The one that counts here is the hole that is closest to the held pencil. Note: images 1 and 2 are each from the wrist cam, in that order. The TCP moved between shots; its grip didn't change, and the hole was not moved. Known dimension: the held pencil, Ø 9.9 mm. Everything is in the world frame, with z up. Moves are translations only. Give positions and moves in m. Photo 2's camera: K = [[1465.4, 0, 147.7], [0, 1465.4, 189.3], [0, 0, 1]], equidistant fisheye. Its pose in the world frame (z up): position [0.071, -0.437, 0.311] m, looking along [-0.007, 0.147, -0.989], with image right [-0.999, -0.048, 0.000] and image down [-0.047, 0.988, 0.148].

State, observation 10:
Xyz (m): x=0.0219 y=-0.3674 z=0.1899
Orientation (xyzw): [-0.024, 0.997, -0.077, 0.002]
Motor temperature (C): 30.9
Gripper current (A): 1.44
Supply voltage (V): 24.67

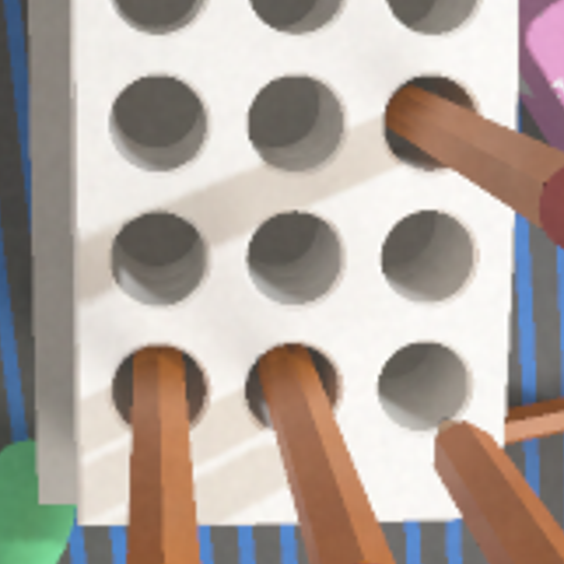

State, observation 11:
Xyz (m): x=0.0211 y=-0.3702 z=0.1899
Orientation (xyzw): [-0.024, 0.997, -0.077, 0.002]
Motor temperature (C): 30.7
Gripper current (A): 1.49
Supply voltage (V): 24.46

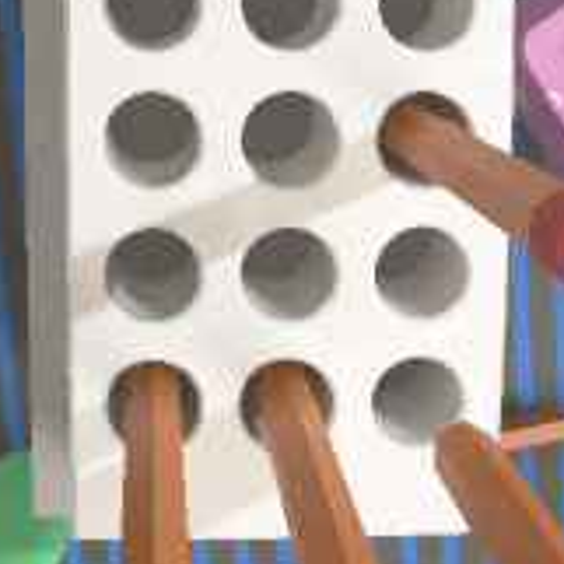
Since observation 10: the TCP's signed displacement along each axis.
x=-0.0008 y=-0.0028 z=0.0000
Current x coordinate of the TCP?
0.0211 m
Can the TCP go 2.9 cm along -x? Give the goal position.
x=-0.0079 y=-0.3702 z=0.1899
